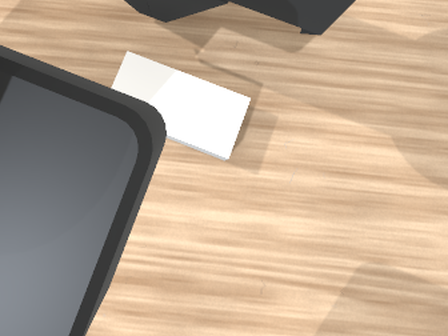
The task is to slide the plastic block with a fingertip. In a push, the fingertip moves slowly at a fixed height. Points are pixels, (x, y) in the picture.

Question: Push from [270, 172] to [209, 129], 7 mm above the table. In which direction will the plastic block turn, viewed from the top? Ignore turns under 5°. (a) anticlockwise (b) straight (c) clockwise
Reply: b

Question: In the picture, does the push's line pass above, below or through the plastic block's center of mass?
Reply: Through it

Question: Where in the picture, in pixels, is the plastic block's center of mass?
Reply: [176, 106]

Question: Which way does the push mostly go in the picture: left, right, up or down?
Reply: left
